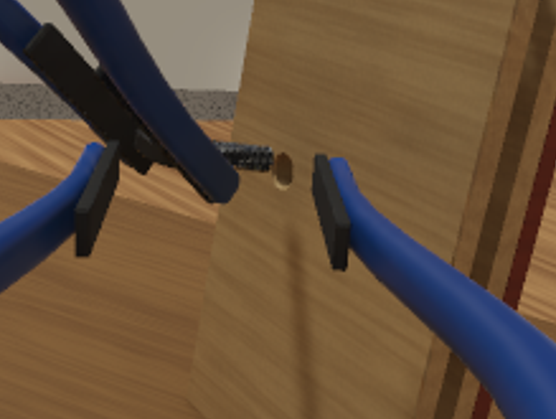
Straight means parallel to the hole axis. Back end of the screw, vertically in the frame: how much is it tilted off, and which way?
5°, up
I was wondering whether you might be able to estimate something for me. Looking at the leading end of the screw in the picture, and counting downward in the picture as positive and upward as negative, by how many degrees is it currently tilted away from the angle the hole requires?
+5°
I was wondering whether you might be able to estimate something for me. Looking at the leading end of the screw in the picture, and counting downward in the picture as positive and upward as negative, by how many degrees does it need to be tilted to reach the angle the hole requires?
-5°
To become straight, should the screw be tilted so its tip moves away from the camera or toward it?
It should be tilted so its tip moves away from the camera.
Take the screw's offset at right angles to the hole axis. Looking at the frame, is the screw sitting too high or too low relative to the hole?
Too high
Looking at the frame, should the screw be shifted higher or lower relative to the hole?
Lower
